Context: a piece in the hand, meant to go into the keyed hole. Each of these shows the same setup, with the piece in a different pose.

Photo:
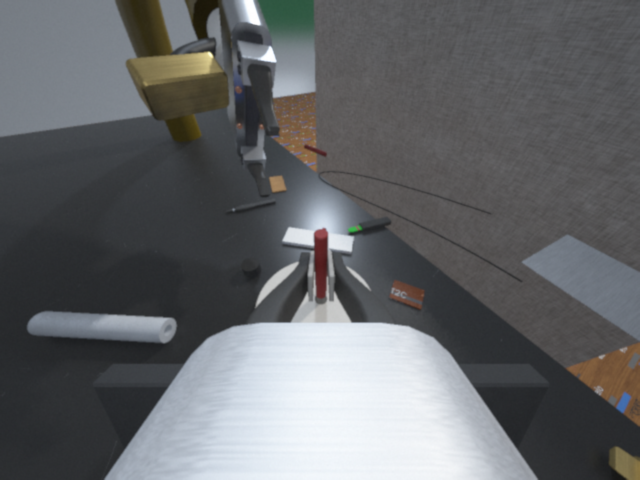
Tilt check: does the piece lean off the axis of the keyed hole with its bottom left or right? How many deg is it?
0 deg
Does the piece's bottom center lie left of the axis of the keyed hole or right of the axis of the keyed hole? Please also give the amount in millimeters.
0 mm
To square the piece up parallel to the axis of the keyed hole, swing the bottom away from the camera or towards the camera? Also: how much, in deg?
0 deg
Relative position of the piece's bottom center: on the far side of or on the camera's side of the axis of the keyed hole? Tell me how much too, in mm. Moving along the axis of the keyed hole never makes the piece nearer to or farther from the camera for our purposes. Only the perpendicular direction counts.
3 mm to the far side
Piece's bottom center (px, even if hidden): (321,294)
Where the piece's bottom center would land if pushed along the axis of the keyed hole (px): (321,295)

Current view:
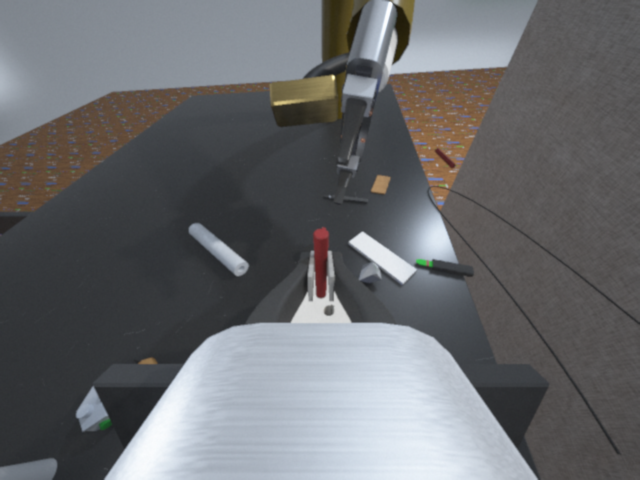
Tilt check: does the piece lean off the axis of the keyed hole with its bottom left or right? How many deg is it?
5 deg left
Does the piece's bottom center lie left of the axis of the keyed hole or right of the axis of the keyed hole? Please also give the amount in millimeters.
5 mm left
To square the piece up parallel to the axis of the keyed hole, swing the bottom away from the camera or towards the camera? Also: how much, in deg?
4 deg away
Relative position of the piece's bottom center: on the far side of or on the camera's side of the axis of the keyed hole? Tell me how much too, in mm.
1 mm to the far side
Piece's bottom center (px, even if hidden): (321,294)
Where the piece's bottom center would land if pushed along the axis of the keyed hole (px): (323,310)

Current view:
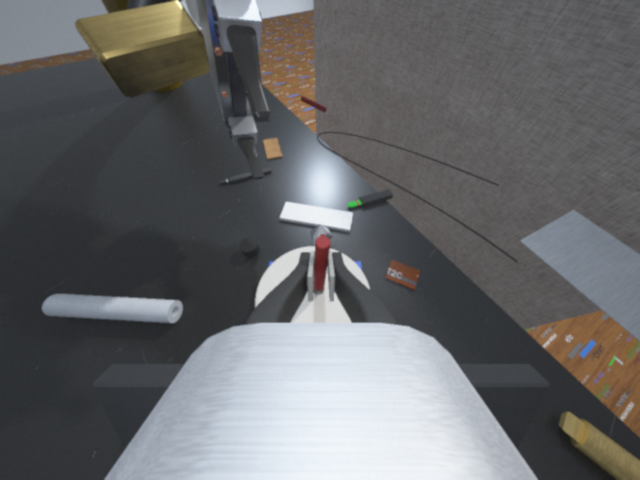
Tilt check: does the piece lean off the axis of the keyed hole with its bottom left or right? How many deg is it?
2 deg left
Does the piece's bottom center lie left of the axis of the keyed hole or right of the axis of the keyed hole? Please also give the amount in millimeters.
1 mm right
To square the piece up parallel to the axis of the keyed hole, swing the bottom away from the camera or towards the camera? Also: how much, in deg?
0 deg
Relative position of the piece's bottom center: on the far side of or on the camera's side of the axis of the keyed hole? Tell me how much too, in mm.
1 mm to the far side
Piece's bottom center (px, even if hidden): (319,286)
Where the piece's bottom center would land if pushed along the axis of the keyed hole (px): (319,286)

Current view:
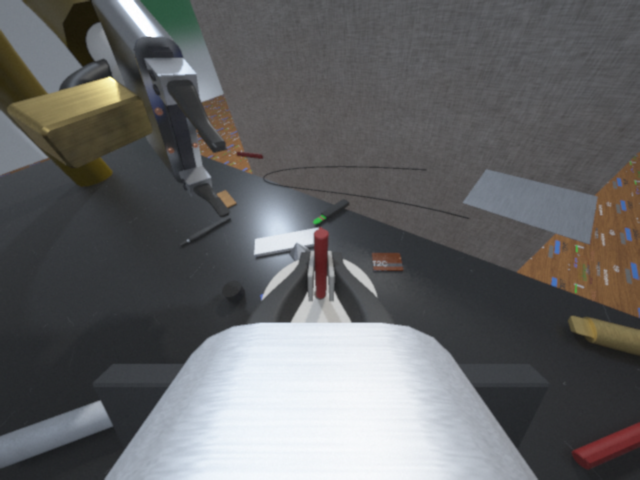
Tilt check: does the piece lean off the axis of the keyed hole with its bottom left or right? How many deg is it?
6 deg left
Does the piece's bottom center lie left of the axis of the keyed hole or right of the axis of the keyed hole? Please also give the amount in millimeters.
1 mm right
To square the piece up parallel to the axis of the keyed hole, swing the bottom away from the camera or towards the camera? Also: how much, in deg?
1 deg away
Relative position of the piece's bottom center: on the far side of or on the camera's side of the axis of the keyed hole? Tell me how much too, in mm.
2 mm to the camera's side
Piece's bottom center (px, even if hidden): (321,294)
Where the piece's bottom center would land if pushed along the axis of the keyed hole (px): (321,295)

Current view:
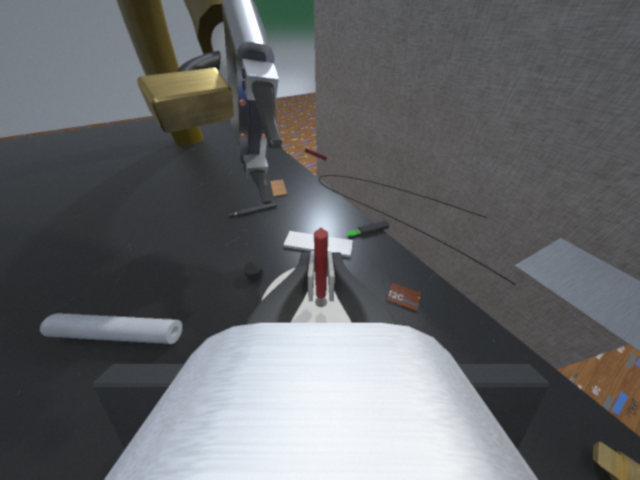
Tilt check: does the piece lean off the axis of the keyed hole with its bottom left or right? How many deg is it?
0 deg
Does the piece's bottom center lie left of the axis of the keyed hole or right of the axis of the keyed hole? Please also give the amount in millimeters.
0 mm
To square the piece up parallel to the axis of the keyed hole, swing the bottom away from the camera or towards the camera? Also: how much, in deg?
0 deg
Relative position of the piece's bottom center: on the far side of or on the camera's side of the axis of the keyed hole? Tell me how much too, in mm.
0 mm
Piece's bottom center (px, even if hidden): (321,294)
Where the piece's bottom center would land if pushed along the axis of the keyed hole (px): (321,301)

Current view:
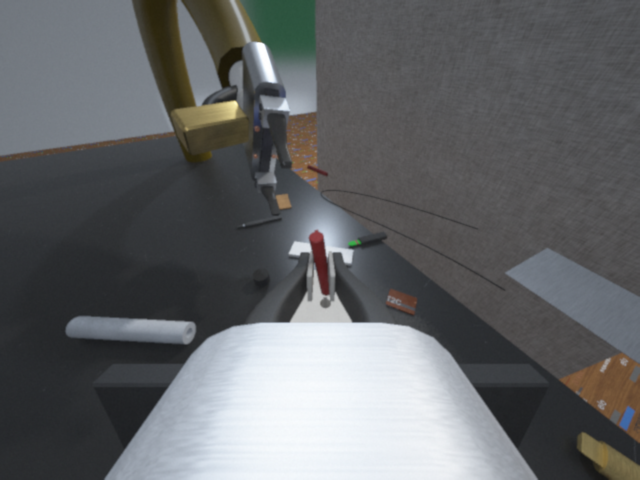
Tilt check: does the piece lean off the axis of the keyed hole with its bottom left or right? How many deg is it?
6 deg right
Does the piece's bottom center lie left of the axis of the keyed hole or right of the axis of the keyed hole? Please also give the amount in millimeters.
1 mm right
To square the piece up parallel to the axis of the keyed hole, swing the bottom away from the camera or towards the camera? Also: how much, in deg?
8 deg towards
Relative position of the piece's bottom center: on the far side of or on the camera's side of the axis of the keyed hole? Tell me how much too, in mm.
7 mm to the camera's side
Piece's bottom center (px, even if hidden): (326,291)
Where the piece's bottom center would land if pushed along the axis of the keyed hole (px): (325,310)

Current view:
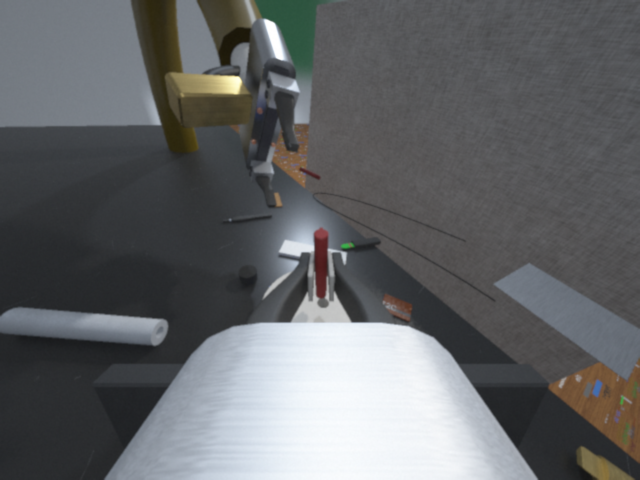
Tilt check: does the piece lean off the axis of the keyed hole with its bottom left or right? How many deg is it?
5 deg right
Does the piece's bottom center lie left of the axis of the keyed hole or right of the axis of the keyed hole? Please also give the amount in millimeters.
3 mm left
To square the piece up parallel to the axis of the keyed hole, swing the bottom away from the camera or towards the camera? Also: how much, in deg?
7 deg towards
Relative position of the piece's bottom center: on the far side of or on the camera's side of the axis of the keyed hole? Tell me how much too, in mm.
2 mm to the camera's side
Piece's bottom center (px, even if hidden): (321,294)
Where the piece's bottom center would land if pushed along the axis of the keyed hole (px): (319,303)

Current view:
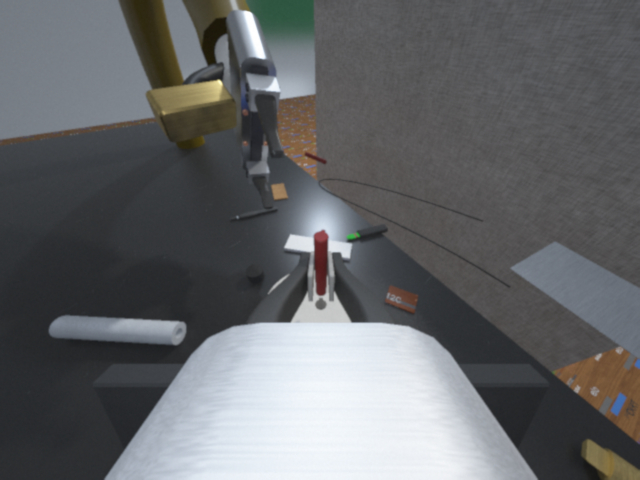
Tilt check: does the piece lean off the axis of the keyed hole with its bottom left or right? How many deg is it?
0 deg
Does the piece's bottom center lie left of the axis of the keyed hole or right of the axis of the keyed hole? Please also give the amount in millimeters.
0 mm
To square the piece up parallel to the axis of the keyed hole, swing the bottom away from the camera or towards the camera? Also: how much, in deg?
4 deg towards
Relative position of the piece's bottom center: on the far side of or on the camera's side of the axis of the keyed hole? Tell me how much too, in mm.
0 mm
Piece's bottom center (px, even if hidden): (321,291)
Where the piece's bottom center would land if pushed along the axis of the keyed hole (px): (321,303)
